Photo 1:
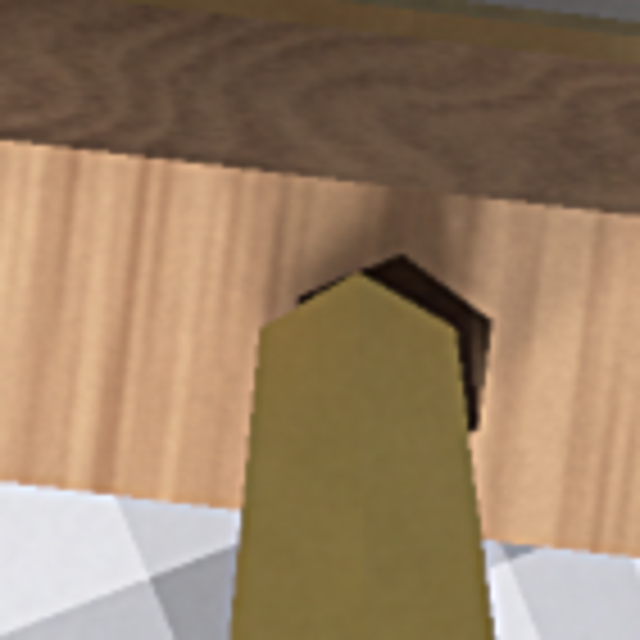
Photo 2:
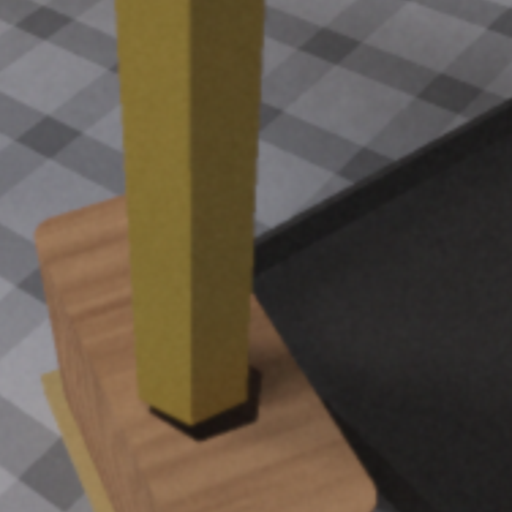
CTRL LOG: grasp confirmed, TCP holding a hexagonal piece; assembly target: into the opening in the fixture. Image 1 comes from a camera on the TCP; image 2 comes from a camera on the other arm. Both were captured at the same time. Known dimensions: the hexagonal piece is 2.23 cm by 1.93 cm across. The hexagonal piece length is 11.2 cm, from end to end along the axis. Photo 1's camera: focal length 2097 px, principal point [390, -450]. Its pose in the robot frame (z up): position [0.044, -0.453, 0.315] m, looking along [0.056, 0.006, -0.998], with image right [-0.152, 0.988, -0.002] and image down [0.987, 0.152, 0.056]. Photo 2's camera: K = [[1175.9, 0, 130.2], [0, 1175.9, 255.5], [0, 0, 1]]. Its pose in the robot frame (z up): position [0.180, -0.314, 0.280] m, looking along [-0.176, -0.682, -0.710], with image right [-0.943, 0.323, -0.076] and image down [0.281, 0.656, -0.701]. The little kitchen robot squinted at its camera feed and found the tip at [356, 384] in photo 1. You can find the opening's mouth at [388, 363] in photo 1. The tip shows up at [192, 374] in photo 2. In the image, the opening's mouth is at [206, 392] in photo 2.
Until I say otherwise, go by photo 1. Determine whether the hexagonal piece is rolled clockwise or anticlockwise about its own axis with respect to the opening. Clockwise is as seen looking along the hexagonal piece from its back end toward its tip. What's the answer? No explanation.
anticlockwise
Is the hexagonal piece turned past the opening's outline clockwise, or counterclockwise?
counterclockwise
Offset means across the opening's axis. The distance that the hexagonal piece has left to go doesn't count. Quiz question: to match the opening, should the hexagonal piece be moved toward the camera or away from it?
Toward it
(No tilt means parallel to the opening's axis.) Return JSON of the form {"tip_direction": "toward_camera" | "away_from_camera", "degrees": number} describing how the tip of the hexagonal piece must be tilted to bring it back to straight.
{"tip_direction": "toward_camera", "degrees": 2}
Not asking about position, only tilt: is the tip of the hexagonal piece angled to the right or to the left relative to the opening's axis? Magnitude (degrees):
left, 1°
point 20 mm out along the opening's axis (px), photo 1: [387, 461]
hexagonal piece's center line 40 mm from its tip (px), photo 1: [360, 598]
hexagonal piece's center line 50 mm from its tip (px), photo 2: [191, 169]
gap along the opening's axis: 2.4 mm
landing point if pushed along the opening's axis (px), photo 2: [192, 383]
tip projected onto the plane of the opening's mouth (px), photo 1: [357, 373]
